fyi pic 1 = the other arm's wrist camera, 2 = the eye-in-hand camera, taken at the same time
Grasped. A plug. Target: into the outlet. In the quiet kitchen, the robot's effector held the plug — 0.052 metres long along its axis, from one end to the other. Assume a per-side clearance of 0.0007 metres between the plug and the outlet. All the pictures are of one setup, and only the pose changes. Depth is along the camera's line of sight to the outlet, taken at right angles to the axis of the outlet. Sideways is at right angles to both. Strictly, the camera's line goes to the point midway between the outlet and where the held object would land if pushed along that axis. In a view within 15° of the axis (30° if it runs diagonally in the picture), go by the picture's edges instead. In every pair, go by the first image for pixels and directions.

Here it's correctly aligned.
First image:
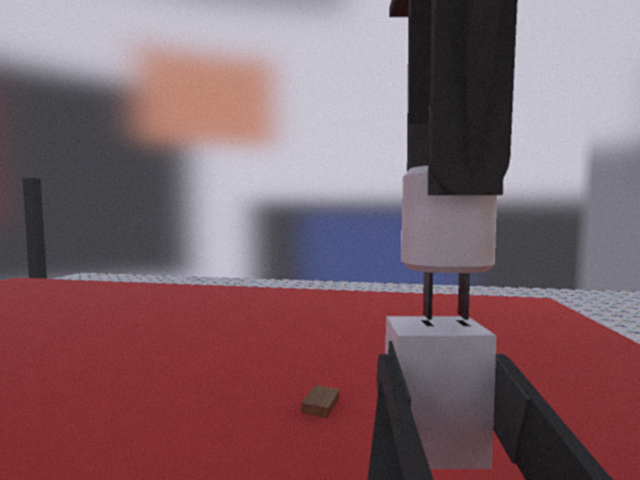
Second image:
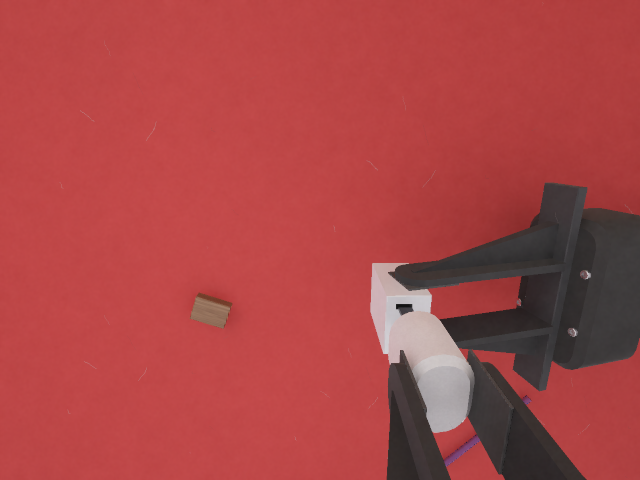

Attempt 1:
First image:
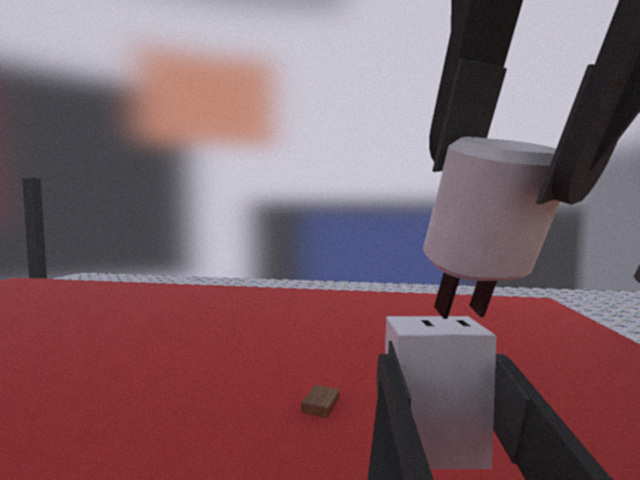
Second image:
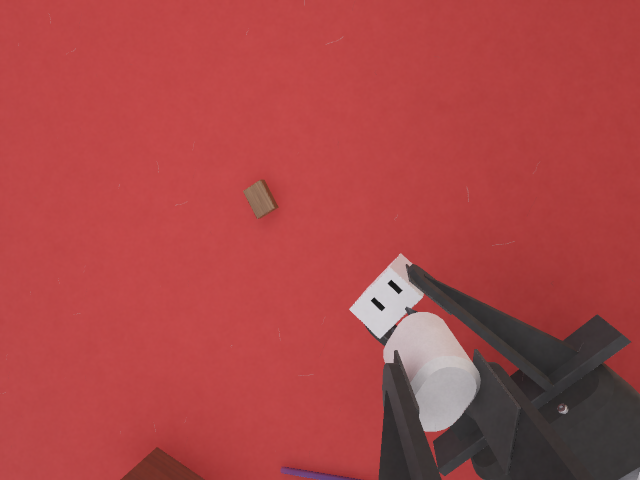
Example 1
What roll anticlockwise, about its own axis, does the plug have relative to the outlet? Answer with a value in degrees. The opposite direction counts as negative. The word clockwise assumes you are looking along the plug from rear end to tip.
12
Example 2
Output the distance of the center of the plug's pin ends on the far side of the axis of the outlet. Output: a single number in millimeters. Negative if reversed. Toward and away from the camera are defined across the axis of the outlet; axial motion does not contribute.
-12.8
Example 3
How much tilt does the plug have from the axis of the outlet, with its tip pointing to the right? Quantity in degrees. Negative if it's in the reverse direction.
-13
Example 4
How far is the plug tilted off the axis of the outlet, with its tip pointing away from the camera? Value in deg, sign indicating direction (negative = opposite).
18
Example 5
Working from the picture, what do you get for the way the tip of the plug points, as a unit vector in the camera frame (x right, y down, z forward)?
[-0.10, 0.90, 0.42]

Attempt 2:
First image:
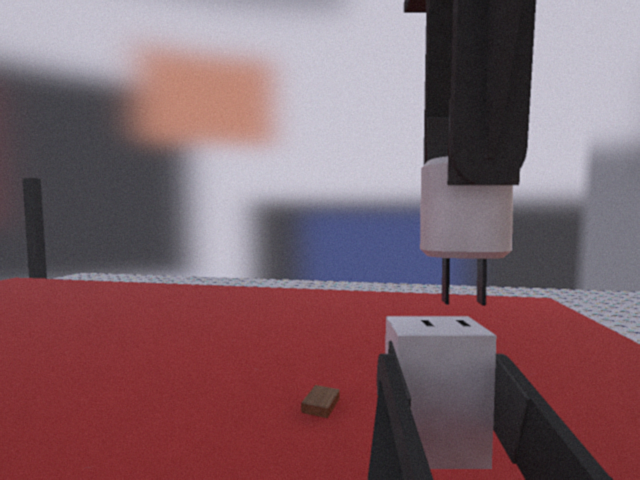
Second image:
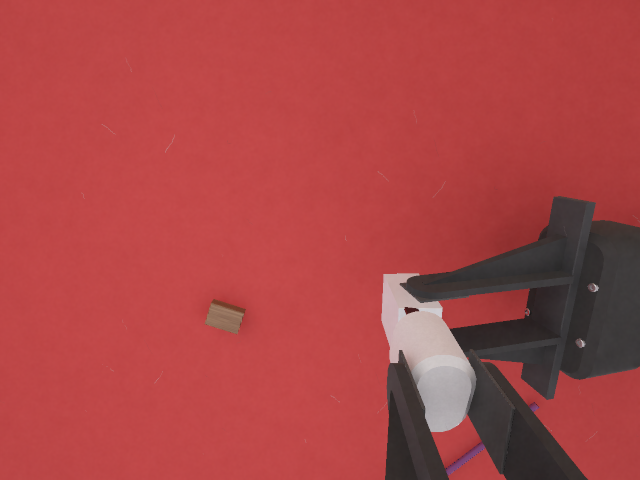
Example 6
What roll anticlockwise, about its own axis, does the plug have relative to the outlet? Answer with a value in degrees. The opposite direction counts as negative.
-7
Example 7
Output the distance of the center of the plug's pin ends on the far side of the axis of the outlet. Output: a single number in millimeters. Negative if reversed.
7.7
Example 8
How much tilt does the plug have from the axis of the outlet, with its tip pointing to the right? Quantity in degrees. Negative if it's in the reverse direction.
1
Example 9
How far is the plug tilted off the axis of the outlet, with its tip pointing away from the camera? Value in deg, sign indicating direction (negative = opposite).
-1
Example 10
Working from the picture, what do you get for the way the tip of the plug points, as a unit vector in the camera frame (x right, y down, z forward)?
[0.00, 1.00, 0.04]

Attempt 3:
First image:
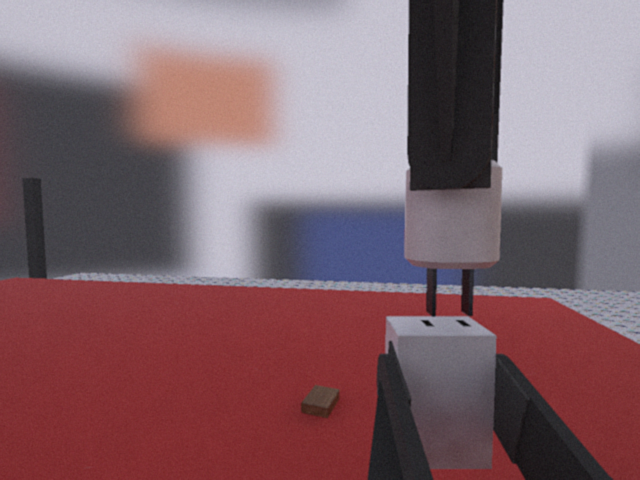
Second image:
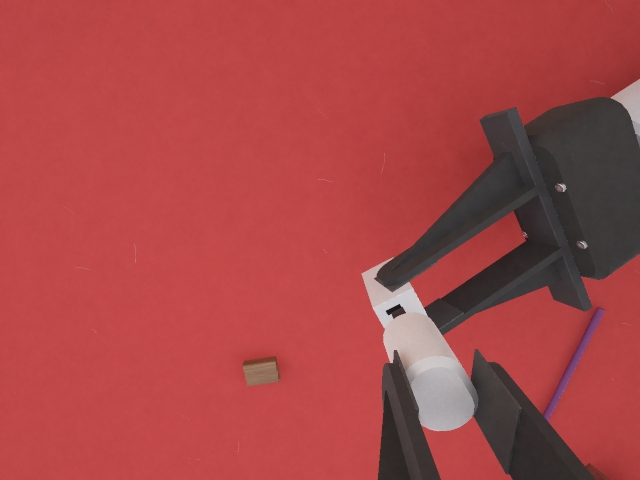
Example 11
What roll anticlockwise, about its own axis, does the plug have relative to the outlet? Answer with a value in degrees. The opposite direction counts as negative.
1
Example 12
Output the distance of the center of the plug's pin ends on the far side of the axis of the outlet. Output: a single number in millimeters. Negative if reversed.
-1.1
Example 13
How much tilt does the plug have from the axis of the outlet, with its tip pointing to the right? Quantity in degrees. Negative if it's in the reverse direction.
0
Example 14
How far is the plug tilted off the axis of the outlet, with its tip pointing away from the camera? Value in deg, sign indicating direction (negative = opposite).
0
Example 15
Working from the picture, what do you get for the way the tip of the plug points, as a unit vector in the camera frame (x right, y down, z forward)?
[0.00, 1.00, 0.08]

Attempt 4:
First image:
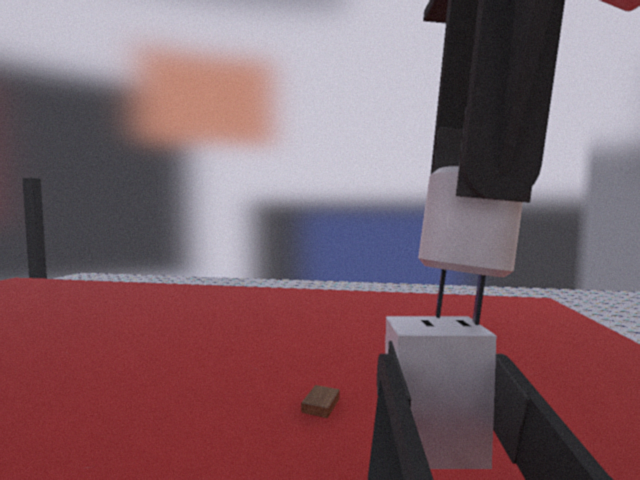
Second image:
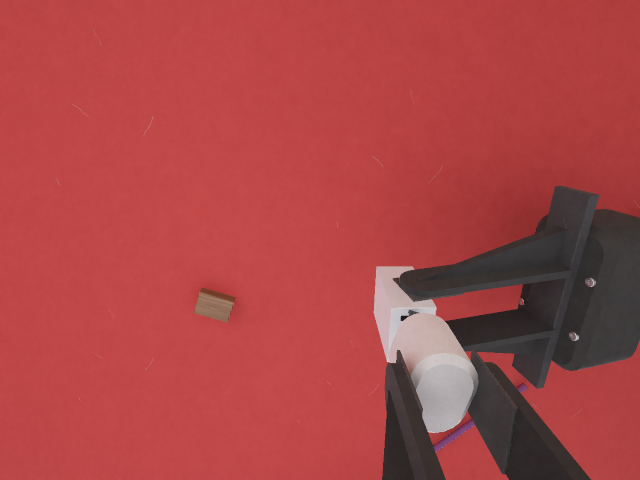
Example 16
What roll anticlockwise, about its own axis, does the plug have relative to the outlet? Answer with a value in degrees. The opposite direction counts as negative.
-16
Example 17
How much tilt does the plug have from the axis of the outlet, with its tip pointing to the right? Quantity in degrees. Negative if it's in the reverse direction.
-6
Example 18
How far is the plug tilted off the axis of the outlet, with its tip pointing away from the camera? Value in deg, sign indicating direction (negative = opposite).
-6
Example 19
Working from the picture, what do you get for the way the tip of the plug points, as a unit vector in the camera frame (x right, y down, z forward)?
[-0.13, 0.99, 0.00]
